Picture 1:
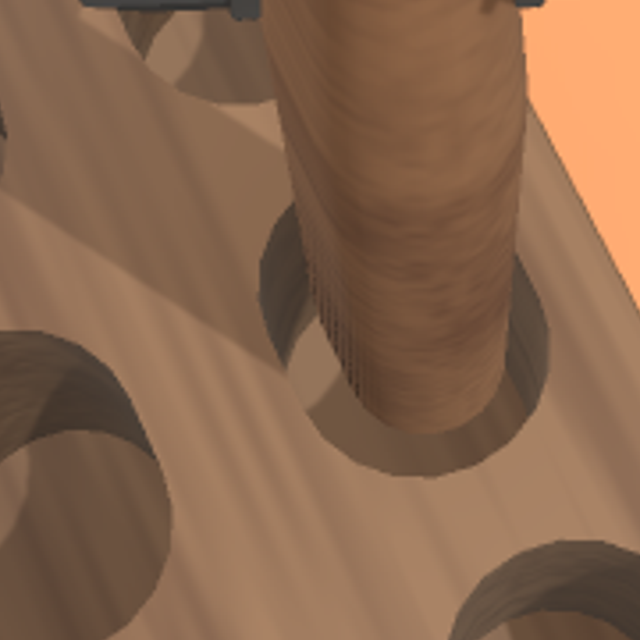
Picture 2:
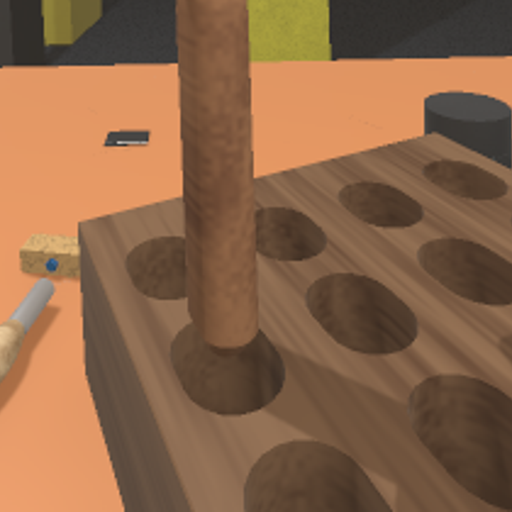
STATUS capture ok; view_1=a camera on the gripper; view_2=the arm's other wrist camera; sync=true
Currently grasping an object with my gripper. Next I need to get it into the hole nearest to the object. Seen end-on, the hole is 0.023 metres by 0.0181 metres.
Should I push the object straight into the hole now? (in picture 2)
Yes. It's lined up and straight, so slide it straight in.
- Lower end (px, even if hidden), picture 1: (409, 335)
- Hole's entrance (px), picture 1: (403, 315)
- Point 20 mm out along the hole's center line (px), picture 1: (400, 238)
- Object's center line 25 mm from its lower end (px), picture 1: (403, 238)
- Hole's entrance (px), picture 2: (226, 359)
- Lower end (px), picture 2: (223, 337)
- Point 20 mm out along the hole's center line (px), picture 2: (221, 248)
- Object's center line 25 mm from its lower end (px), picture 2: (218, 201)
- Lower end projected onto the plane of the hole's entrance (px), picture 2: (223, 350)
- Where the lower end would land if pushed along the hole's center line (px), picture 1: (409, 344)
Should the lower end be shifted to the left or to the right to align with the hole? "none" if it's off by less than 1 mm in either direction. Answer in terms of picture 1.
none
